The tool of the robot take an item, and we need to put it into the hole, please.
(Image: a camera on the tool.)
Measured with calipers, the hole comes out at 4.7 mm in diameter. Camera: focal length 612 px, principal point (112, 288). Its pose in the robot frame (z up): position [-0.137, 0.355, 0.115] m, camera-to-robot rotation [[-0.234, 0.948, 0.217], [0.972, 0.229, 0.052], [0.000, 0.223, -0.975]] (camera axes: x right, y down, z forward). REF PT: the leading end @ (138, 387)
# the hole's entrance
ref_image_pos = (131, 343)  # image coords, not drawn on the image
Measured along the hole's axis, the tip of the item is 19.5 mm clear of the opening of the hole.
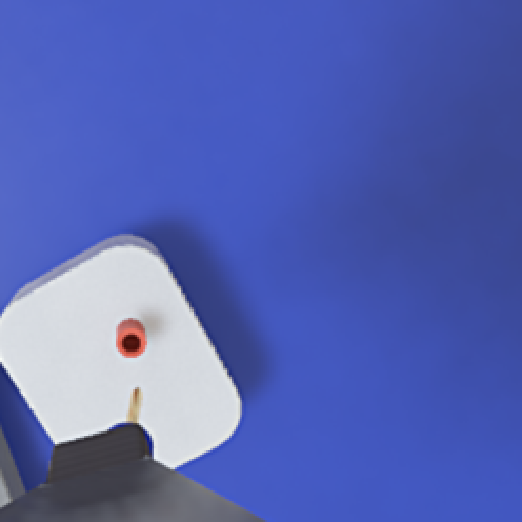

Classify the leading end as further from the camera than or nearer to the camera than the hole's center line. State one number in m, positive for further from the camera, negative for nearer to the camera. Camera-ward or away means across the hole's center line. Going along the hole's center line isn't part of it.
0.0030

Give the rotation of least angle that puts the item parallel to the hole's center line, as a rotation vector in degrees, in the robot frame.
[-6, -1, 0]

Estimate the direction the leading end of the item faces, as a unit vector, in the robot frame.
[-0.02, 0.11, -0.99]

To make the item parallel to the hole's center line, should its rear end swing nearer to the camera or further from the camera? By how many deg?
1° further

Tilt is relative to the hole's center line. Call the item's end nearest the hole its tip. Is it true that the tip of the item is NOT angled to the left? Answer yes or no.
yes

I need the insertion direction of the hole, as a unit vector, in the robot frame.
[0.00, 0.00, -1.00]

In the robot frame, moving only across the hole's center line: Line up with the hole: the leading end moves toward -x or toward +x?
-x

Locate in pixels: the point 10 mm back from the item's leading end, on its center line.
(134, 407)

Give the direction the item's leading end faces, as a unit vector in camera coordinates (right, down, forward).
[0.11, -0.21, 0.97]

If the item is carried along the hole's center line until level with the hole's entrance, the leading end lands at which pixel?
(134, 355)

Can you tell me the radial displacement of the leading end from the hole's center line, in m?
0.0030
